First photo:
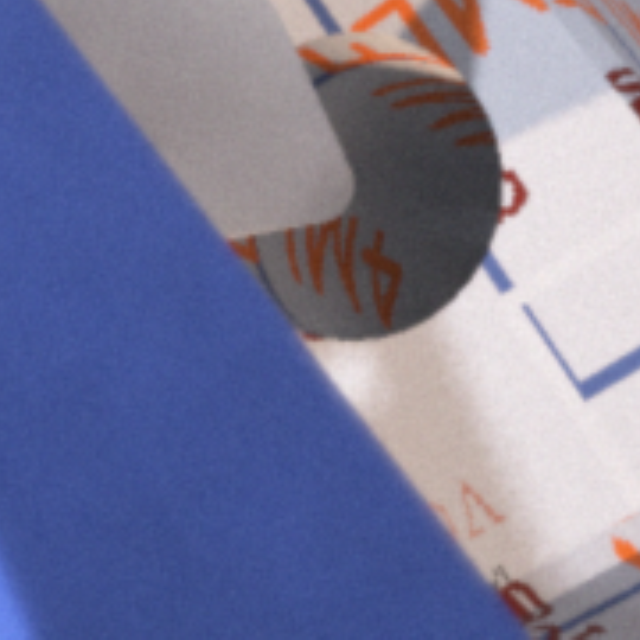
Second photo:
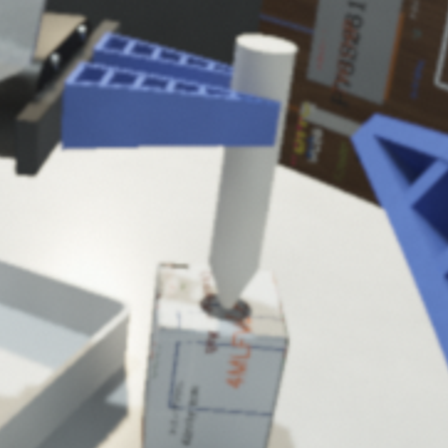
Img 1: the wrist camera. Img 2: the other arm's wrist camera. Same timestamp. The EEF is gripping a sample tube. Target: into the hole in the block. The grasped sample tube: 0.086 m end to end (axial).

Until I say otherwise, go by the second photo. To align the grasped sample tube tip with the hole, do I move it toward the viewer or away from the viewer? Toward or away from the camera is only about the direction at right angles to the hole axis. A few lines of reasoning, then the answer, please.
The second photo: tip at [227, 305], hole at [225, 307]
The first photo: tip at [319, 186], hole at [345, 180]
Let g be the gap along the axis, d the offset away from the second photo's camera, and s the offset to the right in the second photo
s ≈ 0.3 mm
In the second photo it looks 0.9 mm out along the axis: 0.86 g + 0.5 d = 0.9
In the first photo it looks 1.0 mm across the axis (down is positive): 0.79 d - 0.61 s = 1.0
Solving: g = 0.2 mm, d = 1.5 mm
So: Toward

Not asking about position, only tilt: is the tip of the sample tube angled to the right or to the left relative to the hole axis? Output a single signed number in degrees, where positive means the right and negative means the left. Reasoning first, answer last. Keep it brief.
Tip at [227, 305]
50 mm back along its center line: [249, 160]
If it were straight, that would be at [249, 160]
The difference has a component of 0.3 px to the right
At about 3.39 px/mm, that's 0.3 / 3.39 = 0.1 mm
Its back end leans asin(0.1 / 50) = 0° that way
So: 0
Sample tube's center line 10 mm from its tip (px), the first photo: [209, 126]
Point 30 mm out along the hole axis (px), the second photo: [238, 223]
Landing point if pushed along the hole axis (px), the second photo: [227, 305]
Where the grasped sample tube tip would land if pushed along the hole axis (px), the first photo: [320, 187]

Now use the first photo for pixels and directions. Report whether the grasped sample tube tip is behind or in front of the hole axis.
Behind

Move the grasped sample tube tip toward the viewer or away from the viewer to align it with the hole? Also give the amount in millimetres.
Toward, 1.1 mm

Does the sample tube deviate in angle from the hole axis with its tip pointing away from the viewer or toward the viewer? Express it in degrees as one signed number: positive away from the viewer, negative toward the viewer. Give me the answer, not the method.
0
